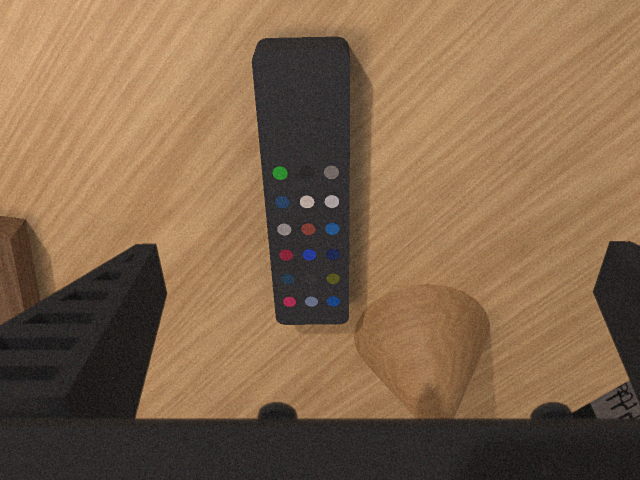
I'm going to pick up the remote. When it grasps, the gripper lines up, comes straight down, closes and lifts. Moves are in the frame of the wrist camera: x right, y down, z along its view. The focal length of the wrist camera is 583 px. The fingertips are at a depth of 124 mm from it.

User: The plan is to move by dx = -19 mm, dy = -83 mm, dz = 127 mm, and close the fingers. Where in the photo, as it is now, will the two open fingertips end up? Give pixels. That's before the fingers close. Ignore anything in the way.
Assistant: [197, 61] and [413, 58]

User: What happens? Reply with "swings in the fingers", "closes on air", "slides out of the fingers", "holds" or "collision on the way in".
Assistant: holds

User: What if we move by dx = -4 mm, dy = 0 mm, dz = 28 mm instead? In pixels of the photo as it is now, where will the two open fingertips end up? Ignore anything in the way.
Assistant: [176, 263] and [532, 262]

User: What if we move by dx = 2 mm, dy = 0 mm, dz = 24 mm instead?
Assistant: [194, 264] and [562, 262]

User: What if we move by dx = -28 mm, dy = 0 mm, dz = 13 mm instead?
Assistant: [56, 266] and [453, 264]
